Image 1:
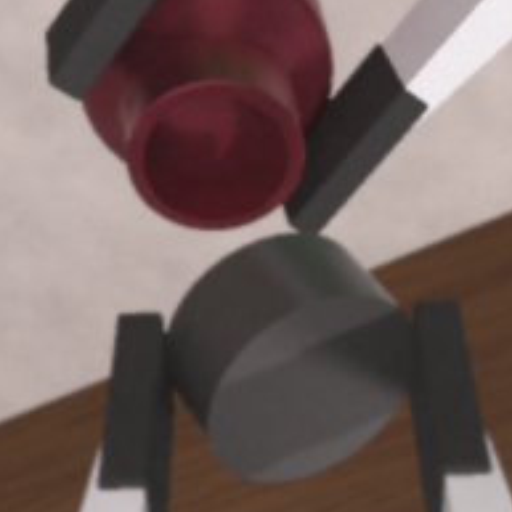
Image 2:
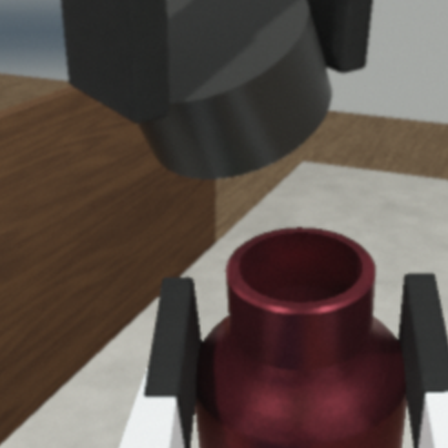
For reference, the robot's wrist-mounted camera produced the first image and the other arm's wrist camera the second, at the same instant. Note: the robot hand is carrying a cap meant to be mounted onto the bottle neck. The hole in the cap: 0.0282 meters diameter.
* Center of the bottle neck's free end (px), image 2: [300, 265]
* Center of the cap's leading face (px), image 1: [266, 325]
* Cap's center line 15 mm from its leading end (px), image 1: [316, 392]
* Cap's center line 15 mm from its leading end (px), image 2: [207, 34]
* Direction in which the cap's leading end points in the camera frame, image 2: [0.26, 0.60, 0.76]
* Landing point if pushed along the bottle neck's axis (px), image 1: [249, 212]
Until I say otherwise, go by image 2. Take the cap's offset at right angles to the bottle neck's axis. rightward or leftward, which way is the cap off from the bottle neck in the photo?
leftward
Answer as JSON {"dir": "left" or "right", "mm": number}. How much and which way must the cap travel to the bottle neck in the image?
{"dir": "right", "mm": 9.7}
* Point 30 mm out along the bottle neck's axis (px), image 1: [231, 287]
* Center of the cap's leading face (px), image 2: [239, 113]
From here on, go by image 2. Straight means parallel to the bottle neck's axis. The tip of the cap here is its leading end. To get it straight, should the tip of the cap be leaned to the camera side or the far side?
Lean it 13° to the camera side.
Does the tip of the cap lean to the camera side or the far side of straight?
It leans to the far side, by 13°.
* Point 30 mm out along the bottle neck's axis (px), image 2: [300, 107]
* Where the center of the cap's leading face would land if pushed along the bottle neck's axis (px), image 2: [246, 251]
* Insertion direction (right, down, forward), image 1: [-0.12, -0.66, 0.75]
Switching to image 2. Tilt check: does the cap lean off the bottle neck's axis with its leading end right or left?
Right
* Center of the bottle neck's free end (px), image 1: [216, 161]
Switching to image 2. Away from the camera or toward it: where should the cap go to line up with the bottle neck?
Toward it
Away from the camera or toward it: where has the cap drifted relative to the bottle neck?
Away from it
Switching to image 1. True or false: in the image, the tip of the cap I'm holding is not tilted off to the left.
False
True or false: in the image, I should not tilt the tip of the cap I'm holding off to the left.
True
